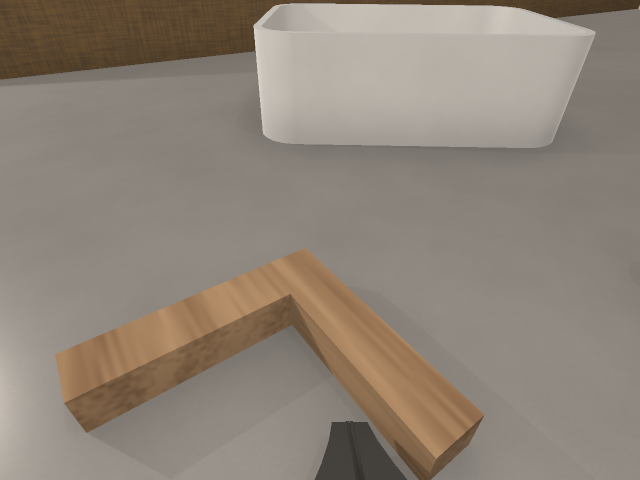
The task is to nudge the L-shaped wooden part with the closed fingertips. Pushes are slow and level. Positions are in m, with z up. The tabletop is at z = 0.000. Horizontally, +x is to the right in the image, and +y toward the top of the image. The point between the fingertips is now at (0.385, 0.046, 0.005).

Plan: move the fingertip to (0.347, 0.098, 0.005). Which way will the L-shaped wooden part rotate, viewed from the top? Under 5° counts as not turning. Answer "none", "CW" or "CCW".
none

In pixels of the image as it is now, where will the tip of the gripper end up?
(249, 304)

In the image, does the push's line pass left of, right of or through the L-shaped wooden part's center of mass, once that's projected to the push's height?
Through it

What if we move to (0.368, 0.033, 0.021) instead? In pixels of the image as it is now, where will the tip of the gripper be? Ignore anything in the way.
(286, 460)

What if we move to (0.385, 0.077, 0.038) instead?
(348, 283)
